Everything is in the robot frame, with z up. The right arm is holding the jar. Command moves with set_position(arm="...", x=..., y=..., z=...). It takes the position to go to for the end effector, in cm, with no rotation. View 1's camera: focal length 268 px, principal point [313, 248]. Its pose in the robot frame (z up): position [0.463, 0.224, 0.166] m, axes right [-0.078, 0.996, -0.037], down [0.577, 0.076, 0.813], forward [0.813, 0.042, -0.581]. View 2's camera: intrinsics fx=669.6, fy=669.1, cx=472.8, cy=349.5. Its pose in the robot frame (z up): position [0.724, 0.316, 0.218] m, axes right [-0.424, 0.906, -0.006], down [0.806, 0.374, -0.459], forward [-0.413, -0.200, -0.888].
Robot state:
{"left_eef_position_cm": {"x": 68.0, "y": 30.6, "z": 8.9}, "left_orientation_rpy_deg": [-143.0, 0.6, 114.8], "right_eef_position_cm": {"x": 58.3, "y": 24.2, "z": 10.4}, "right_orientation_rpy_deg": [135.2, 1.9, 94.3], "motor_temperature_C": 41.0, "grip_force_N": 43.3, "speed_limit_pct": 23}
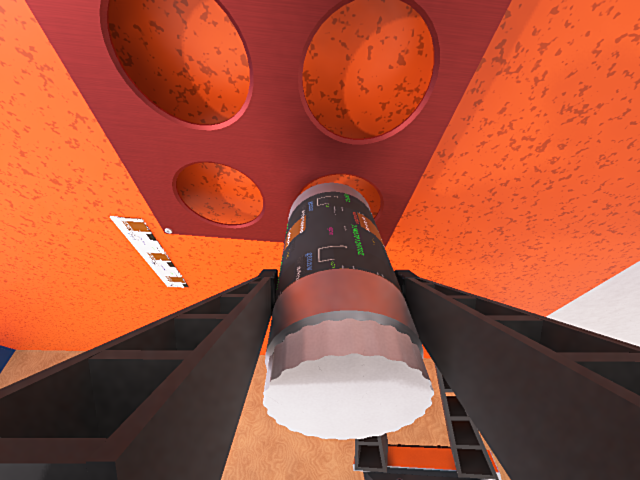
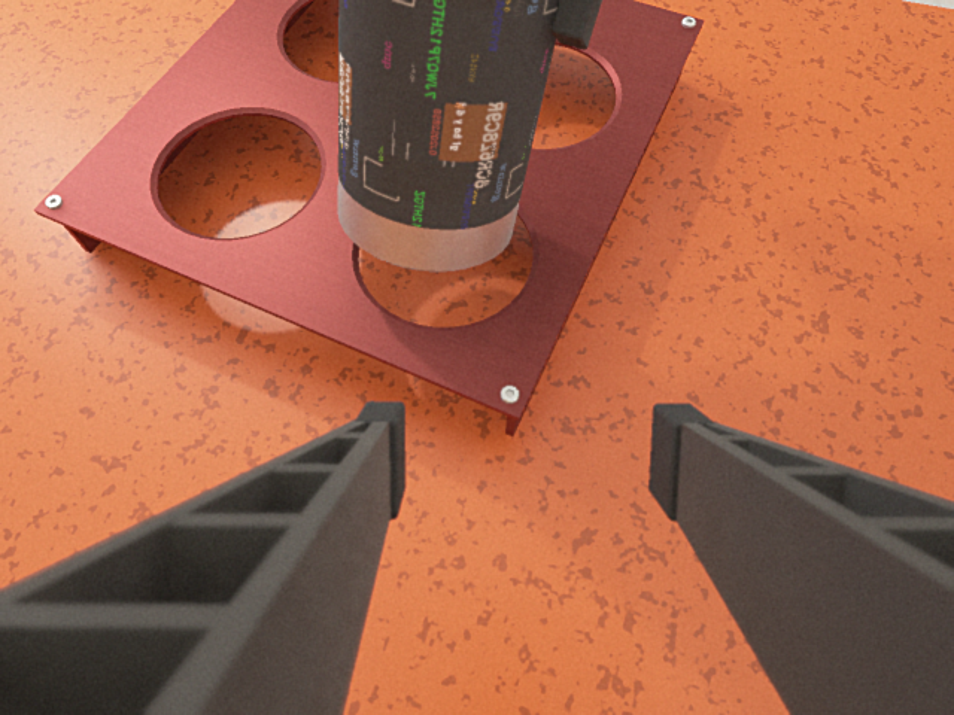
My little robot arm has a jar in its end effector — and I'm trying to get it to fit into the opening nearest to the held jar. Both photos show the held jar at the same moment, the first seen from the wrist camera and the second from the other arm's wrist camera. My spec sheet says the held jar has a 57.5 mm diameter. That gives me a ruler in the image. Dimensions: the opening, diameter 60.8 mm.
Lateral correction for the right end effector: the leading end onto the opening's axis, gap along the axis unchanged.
set_position(arm="right", x=58.3, y=24.8, z=10.4)
